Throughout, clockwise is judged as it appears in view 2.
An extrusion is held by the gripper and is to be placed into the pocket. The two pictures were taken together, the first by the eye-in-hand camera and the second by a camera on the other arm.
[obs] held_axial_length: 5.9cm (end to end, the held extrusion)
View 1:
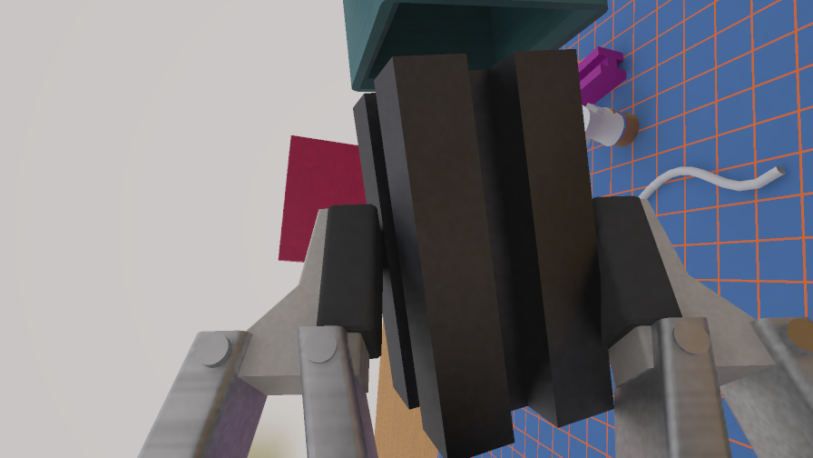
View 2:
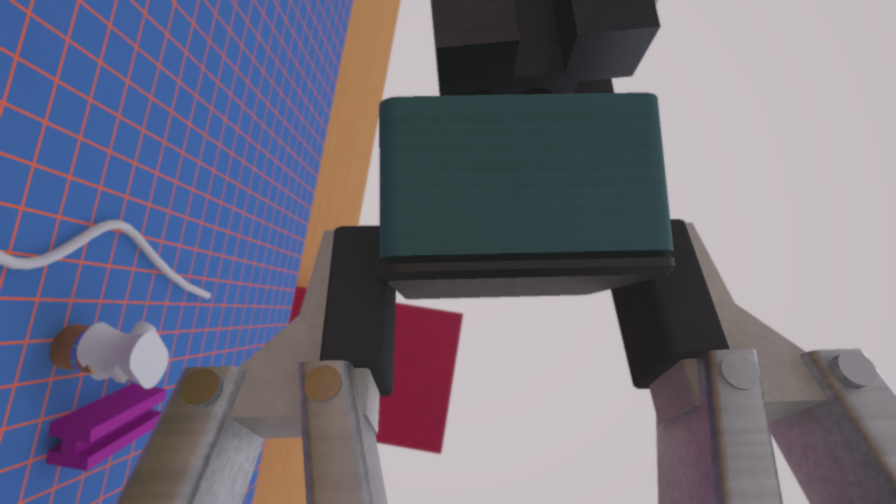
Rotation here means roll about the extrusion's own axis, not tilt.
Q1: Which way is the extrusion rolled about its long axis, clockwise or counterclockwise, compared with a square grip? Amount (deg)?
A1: 19° counterclockwise
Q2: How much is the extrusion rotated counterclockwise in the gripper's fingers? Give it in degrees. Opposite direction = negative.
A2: 19
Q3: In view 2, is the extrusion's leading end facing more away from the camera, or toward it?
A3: Toward
